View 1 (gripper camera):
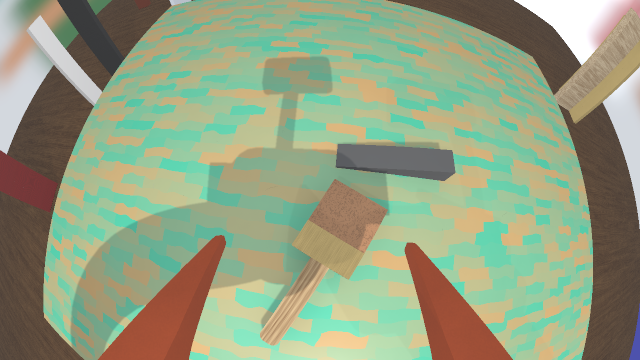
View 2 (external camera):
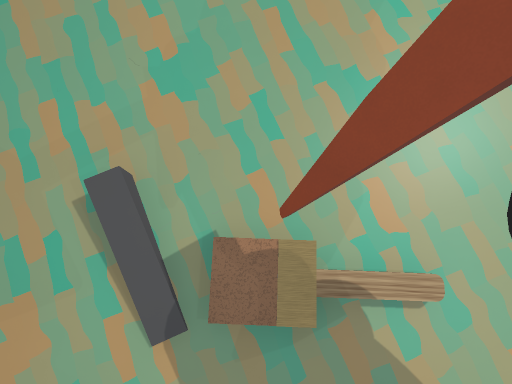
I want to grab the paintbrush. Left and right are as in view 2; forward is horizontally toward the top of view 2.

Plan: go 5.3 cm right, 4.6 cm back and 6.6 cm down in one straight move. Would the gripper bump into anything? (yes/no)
no
